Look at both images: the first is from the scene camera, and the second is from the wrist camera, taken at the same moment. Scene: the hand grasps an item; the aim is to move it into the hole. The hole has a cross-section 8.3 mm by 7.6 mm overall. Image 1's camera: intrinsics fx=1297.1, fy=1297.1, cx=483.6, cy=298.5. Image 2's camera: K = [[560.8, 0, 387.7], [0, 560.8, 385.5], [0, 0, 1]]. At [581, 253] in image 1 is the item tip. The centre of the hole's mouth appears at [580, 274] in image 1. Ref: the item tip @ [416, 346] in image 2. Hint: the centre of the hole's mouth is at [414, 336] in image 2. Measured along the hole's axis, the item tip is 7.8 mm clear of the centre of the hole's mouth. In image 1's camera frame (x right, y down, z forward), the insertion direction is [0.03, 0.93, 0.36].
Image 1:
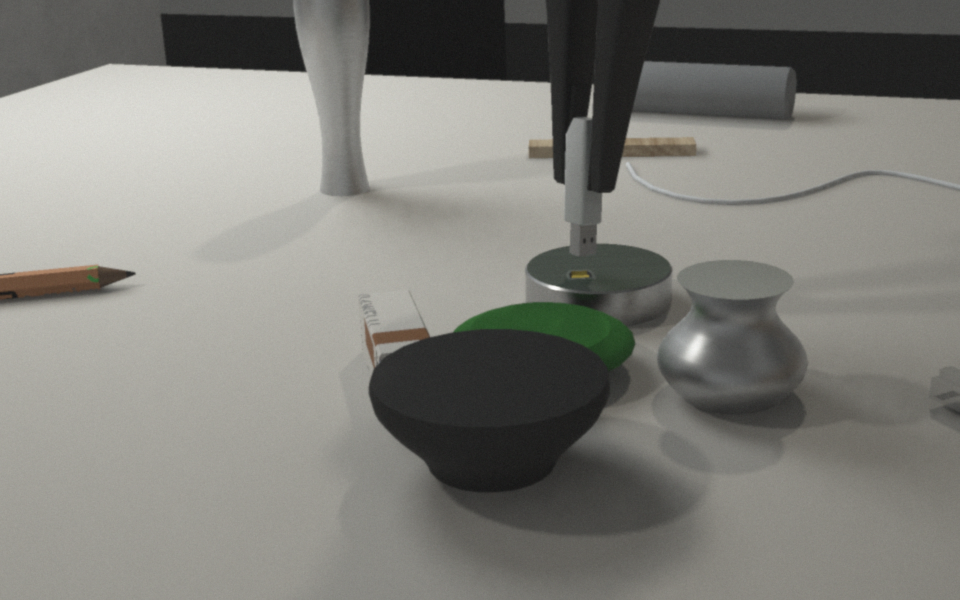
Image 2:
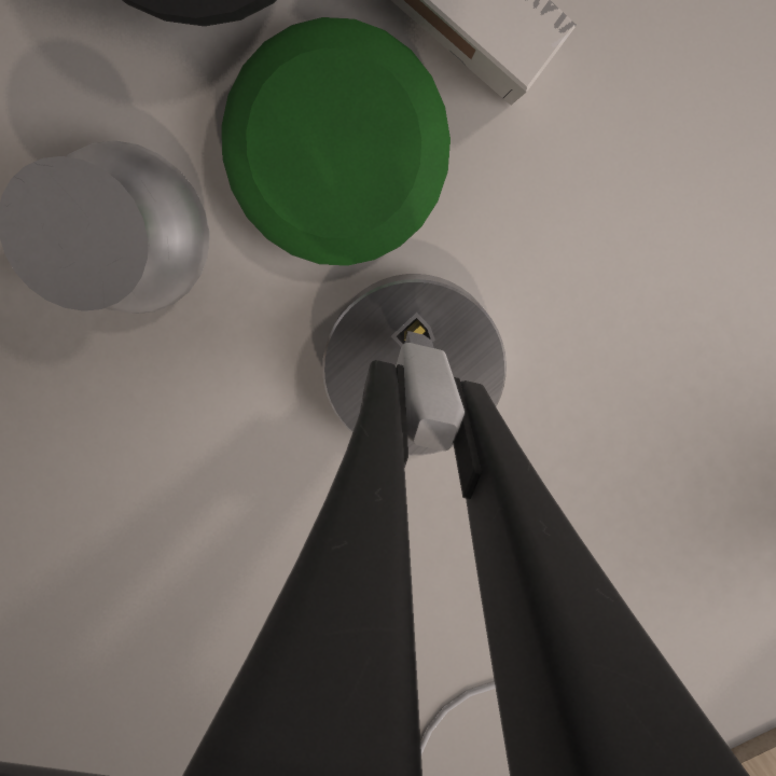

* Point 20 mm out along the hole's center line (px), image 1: [580, 223]
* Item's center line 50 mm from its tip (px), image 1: [585, 119]
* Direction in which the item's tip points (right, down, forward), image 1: [-0.01, 0.97, 0.25]
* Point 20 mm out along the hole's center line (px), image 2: [417, 353]
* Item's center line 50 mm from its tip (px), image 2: [435, 434]
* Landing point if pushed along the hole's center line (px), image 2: [415, 340]
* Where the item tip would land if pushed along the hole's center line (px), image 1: [581, 273]

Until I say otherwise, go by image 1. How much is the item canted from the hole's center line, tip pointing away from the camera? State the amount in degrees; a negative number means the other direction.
-7

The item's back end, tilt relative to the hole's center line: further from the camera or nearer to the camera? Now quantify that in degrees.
Further, 7°

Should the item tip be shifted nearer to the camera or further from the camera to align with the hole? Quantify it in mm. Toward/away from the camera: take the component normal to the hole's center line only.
Nearer, 1 mm

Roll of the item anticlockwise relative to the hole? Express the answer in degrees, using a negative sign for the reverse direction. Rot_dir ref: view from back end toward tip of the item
+32

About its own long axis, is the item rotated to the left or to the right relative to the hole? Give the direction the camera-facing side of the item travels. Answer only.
Right
